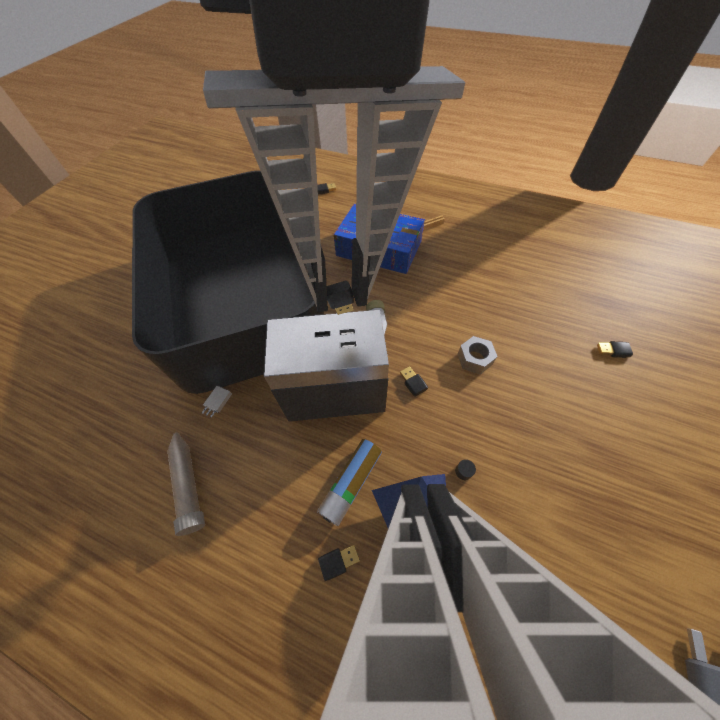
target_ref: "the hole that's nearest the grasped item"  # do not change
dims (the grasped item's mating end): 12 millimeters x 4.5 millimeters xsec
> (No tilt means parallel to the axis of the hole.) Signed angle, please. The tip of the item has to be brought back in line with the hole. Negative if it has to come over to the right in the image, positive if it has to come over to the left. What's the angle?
7°
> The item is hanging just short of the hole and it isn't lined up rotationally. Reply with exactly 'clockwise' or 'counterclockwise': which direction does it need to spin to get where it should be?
clockwise
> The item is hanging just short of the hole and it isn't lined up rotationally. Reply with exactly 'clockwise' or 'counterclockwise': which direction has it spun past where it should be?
counterclockwise
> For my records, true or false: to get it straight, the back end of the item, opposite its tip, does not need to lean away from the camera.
False
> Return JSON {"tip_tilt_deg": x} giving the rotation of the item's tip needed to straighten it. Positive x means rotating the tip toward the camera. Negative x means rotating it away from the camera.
{"tip_tilt_deg": 10}
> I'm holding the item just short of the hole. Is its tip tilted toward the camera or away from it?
Away from the camera.
